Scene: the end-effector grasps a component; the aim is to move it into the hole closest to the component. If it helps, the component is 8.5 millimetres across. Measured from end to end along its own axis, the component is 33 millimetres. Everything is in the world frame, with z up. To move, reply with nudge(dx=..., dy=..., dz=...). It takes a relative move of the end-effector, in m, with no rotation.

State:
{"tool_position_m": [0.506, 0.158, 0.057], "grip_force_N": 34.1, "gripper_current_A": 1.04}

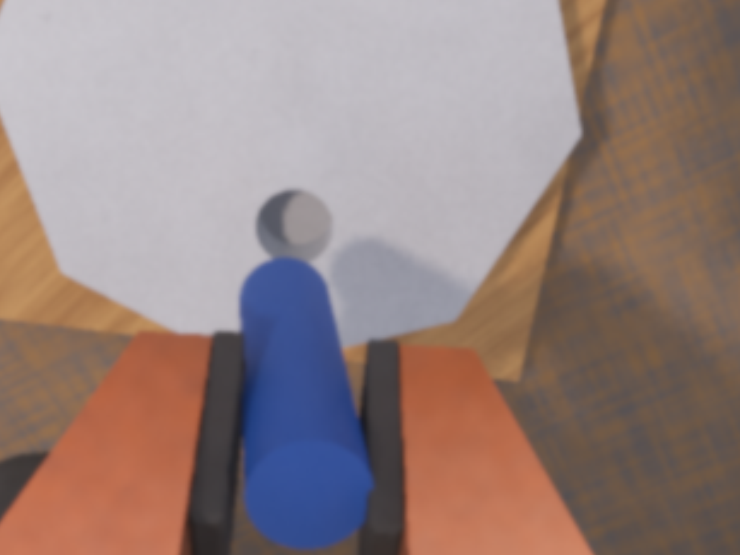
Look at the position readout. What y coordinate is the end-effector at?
0.158 m
